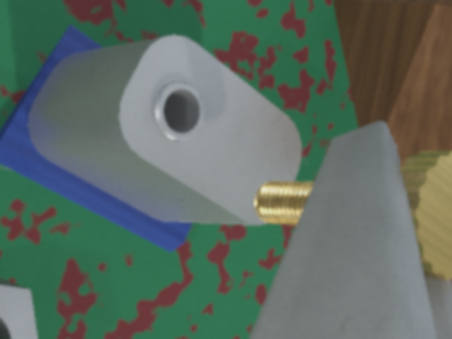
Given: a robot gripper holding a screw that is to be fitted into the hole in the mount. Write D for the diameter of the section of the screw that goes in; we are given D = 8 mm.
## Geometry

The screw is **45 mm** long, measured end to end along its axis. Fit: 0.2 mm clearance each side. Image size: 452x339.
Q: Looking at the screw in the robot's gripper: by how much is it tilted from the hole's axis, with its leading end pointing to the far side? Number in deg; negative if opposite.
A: 6
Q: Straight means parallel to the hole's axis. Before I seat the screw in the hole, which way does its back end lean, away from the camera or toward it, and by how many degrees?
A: Toward the camera, by 6 degrees.
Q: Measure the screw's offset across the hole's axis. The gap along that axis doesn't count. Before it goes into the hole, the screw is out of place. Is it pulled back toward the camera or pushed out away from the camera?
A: Pushed out
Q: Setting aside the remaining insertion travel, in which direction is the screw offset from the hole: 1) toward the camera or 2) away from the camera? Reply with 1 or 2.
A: 2
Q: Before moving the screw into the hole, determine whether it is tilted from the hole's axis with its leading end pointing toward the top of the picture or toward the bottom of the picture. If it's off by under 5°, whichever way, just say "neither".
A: neither
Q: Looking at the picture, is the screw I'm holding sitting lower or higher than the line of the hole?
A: lower
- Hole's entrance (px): (182, 111)
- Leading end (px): (269, 201)
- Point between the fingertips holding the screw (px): (387, 189)
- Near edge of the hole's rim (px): (163, 110)
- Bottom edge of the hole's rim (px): (182, 133)
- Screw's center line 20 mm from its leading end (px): (342, 206)
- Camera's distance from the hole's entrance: 14.7 cm
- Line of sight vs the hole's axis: 38°
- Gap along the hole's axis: 11.0 mm
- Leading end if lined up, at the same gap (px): (221, 107)
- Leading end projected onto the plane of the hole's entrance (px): (230, 200)
